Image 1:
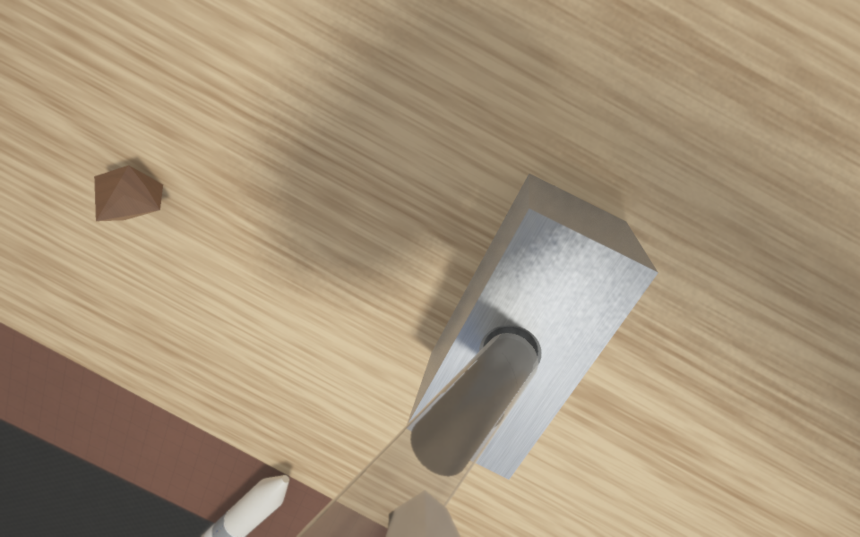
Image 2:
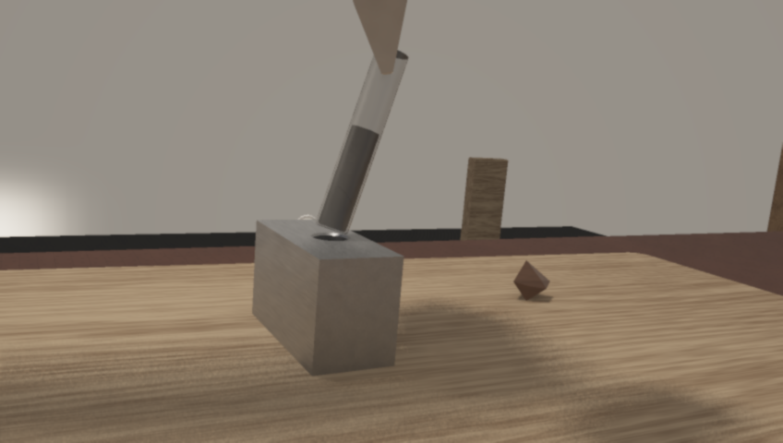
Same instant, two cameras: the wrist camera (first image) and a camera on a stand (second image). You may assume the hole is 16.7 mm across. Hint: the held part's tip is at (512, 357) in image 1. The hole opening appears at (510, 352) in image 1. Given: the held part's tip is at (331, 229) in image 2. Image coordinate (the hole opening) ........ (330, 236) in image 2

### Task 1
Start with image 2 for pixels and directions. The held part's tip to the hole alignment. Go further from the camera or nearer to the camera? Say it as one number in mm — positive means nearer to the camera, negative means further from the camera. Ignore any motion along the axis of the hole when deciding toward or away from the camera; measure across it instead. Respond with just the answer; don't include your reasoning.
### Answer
-0.9
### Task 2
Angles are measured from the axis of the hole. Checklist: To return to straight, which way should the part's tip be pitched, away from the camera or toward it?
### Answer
The tip should be pitched 9° away from the camera.
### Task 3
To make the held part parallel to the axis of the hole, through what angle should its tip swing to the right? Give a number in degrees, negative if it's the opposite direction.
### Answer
15
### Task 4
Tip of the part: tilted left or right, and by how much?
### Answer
Left by 15°
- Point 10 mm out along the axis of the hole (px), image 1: (508, 370)
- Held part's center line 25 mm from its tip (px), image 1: (480, 395)
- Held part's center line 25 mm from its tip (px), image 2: (348, 179)
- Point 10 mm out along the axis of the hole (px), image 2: (332, 215)
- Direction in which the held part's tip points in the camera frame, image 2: [-0.33, 0.94, -0.02]
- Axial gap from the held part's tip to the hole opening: 3.8 mm
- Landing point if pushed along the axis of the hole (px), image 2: (330, 237)
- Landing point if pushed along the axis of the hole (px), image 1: (512, 351)
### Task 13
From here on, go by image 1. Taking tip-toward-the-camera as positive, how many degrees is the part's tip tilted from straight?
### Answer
-6 degrees
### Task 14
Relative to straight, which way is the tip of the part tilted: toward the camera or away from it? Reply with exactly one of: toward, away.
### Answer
away
